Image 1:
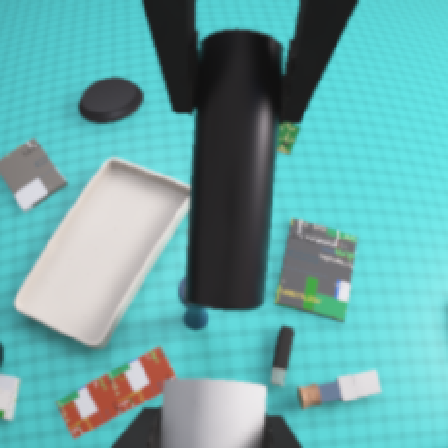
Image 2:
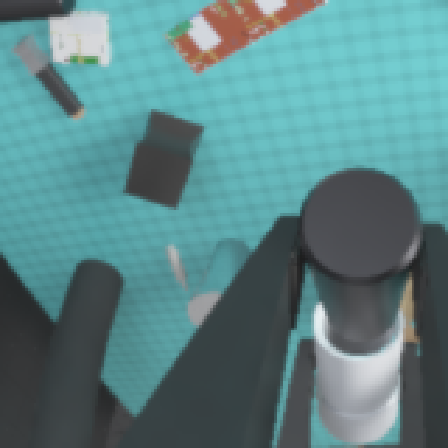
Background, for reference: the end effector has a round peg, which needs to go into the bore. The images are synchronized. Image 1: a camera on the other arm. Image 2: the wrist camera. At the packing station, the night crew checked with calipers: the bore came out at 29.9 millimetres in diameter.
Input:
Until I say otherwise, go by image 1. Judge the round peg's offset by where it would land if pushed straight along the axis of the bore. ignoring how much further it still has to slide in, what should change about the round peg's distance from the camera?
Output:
make it farther

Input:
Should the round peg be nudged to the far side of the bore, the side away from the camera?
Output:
Yes

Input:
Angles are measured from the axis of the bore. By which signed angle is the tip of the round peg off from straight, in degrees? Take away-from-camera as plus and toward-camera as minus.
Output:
+25°

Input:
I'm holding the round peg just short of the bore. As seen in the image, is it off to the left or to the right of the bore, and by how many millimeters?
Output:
To the right, 1 mm
